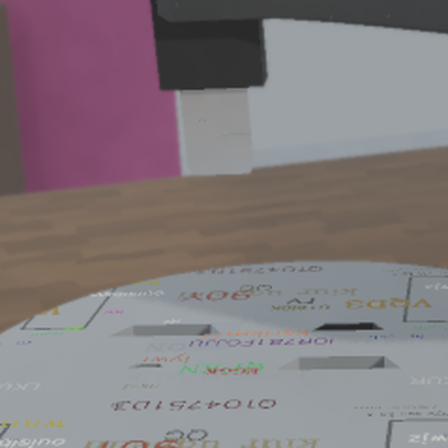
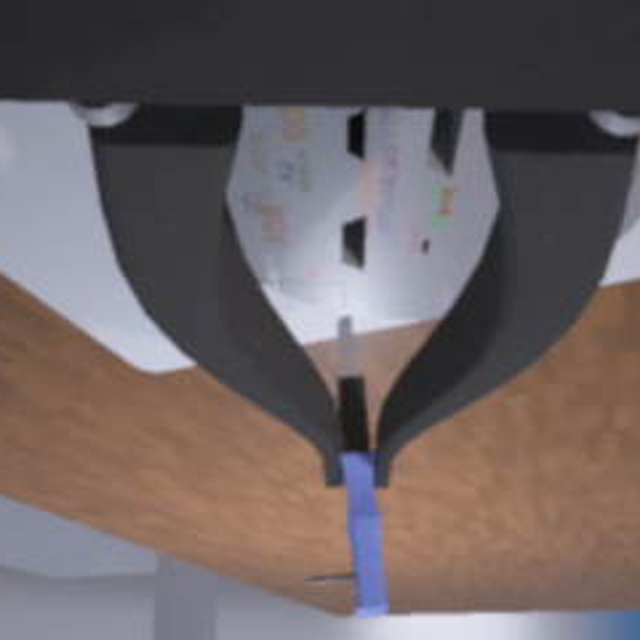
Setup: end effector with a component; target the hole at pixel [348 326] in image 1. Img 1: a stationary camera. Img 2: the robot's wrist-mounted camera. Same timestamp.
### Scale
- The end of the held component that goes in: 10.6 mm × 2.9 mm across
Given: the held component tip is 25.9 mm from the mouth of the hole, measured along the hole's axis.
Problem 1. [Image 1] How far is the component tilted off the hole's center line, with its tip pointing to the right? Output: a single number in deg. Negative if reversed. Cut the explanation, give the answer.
1
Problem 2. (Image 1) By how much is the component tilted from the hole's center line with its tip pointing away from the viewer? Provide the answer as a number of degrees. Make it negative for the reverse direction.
7
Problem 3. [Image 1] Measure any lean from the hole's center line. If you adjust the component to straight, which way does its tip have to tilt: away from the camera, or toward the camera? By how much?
Toward the camera, 7 degrees
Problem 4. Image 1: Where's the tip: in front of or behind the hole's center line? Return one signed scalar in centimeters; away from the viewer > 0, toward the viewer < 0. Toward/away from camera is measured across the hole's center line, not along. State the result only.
0.42
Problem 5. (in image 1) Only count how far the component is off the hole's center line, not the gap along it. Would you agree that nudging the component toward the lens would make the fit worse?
No
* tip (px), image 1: [222, 171]
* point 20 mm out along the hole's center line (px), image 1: [342, 206]
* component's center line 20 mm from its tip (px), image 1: [211, 51]
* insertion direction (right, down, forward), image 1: [0.06, 0.97, 0.22]
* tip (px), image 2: [344, 327]
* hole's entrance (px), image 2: [356, 135]
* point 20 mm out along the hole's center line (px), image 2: [353, 238]
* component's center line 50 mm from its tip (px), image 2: [366, 565]
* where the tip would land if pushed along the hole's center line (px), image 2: [347, 210]
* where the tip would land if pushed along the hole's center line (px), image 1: [233, 325]
